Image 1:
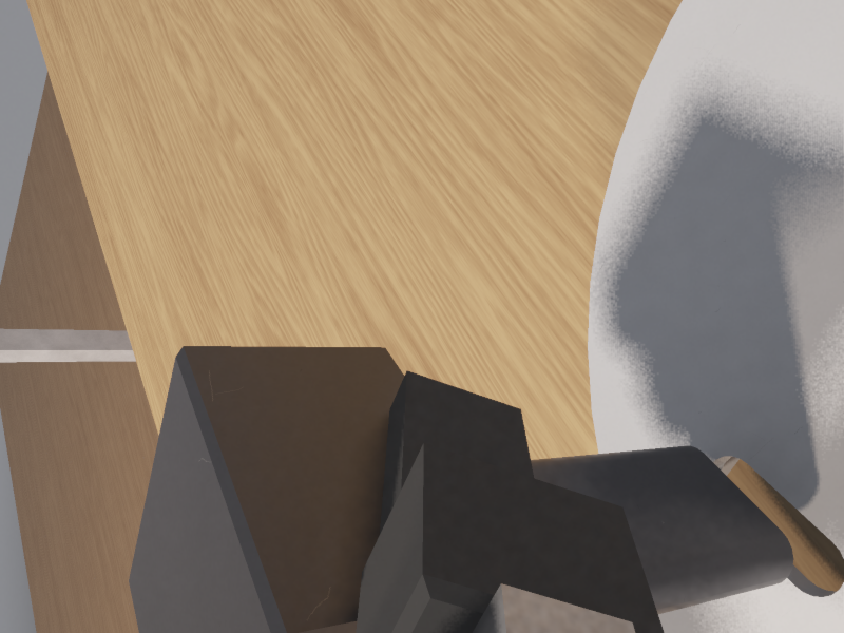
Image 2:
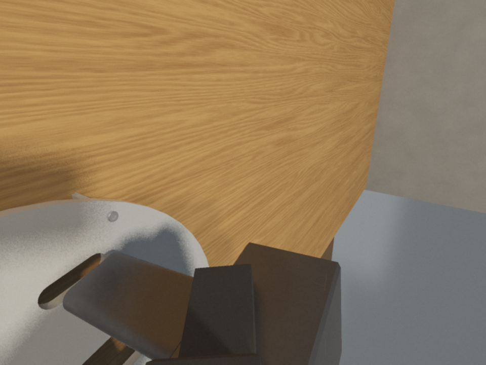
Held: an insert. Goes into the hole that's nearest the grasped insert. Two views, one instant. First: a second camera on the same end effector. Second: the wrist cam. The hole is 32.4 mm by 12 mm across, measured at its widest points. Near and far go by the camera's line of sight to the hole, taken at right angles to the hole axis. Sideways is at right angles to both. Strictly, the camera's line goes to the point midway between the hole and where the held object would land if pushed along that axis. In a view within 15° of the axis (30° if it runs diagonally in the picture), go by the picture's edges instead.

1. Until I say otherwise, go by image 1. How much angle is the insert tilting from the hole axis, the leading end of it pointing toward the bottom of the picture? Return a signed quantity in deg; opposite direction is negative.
+2.6
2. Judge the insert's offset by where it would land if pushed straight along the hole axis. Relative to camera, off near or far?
Far
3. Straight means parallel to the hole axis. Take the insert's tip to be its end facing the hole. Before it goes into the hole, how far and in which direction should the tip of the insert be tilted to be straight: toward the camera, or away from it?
5.9° away from the camera
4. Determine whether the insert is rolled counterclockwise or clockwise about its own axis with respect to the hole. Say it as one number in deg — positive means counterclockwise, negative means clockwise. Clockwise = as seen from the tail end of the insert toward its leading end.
+1.6
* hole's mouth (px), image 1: [770, 523]
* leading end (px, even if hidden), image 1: [729, 510]
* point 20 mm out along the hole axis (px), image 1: [714, 538]
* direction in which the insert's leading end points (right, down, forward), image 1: [0.84, 0.03, 0.54]
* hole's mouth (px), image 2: [75, 279]
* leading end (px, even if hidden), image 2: [95, 279]
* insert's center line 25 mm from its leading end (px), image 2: [131, 294]
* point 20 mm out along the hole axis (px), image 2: [99, 297]
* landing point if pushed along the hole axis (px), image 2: [85, 272]
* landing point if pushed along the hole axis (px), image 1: [751, 505]
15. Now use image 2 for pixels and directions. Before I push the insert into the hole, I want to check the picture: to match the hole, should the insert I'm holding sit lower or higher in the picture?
lower
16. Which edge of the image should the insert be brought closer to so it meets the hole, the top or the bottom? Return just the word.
bottom
